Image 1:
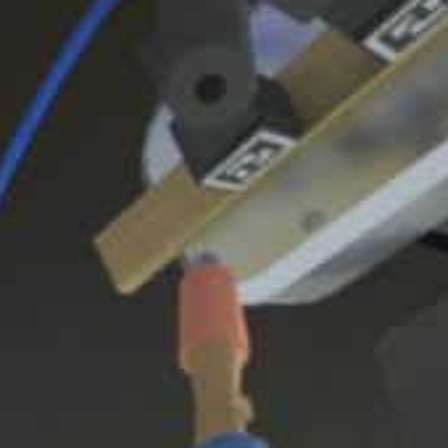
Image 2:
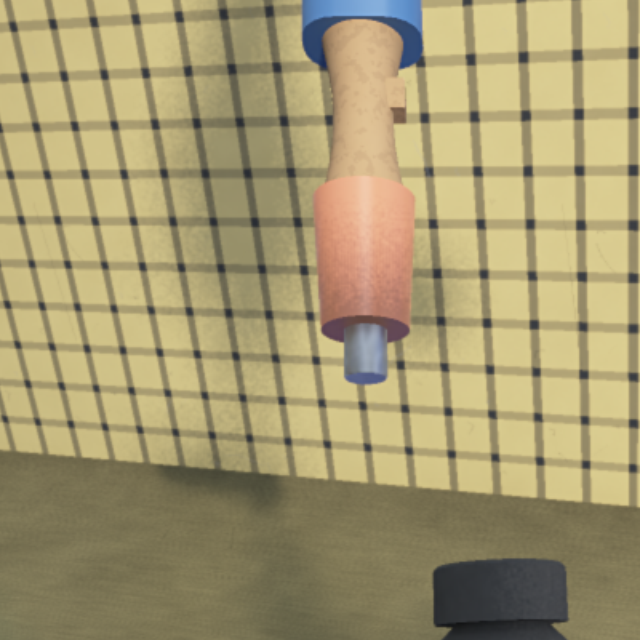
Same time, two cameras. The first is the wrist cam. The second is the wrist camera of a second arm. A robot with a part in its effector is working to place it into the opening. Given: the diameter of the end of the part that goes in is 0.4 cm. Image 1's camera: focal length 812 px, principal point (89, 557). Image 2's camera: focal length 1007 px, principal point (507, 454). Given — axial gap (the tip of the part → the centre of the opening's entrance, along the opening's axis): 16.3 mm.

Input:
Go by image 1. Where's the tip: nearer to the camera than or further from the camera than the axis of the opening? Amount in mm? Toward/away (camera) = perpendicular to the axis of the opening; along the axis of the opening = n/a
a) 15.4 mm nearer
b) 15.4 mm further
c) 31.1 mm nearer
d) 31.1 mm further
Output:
b
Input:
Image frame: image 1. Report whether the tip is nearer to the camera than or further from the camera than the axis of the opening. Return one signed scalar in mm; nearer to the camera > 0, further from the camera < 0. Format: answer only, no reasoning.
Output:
-15.4
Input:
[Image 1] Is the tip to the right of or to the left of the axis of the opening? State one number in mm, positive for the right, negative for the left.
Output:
-2.8
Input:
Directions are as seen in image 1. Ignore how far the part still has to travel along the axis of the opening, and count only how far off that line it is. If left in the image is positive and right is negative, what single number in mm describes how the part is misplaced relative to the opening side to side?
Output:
+2.8 mm
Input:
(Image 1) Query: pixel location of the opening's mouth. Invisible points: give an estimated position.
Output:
(210, 89)
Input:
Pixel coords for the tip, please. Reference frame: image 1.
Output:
(205, 261)
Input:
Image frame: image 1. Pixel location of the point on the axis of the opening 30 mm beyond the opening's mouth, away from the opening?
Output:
(226, 250)
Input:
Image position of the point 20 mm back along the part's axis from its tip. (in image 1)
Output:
(215, 370)
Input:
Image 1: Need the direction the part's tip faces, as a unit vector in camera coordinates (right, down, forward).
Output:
[0.00, -0.91, 0.42]
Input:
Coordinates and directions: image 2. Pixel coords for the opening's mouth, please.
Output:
(499, 565)
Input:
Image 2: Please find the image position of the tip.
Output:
(366, 378)
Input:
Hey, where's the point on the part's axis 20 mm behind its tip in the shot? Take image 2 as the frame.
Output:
(364, 176)
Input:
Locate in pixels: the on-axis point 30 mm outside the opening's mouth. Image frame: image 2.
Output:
(488, 277)
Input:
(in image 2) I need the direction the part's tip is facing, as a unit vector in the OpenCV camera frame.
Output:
[0.04, 0.98, -0.21]
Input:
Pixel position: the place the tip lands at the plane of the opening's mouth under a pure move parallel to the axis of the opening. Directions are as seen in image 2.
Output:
(367, 557)
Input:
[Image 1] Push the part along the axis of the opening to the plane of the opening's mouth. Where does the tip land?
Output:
(199, 183)
